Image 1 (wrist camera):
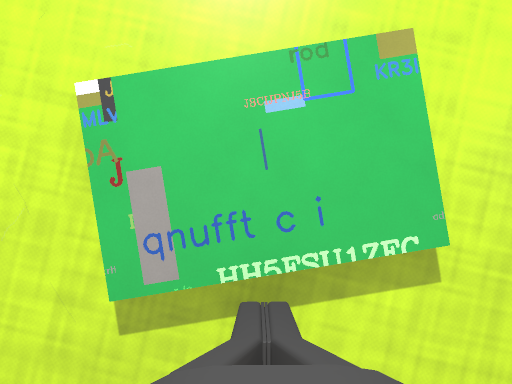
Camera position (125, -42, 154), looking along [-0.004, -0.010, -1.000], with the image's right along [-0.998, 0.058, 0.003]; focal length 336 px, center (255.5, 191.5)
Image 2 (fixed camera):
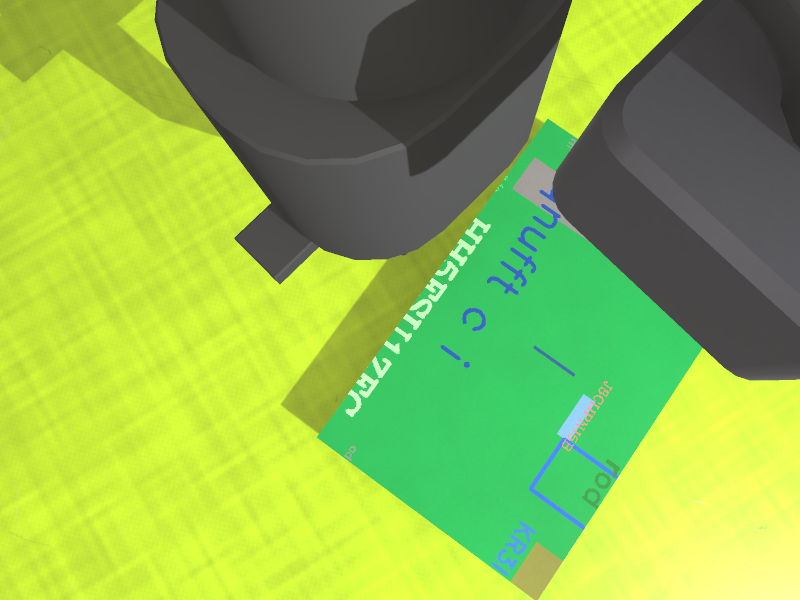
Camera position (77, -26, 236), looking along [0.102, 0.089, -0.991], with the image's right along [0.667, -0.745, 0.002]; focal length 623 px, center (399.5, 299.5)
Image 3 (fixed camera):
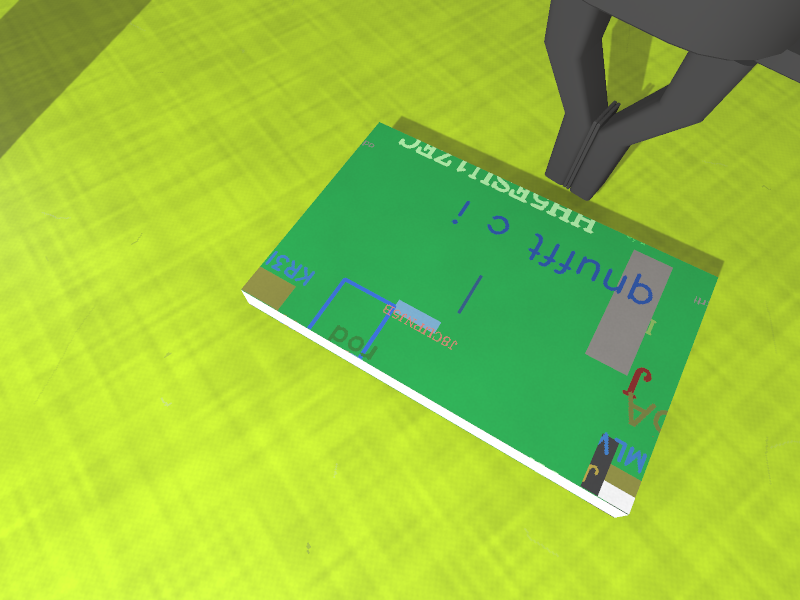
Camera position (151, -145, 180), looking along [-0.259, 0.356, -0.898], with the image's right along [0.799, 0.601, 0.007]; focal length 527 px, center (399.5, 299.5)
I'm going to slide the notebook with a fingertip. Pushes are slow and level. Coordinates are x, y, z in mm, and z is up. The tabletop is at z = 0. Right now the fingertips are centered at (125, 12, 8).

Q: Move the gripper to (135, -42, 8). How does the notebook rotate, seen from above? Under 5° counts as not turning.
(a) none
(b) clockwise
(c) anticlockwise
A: b

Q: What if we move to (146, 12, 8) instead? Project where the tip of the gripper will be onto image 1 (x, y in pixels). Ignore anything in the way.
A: (214, 322)

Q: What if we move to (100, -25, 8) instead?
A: (316, 230)

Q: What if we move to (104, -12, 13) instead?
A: (309, 264)

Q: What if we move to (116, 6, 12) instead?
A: (283, 306)
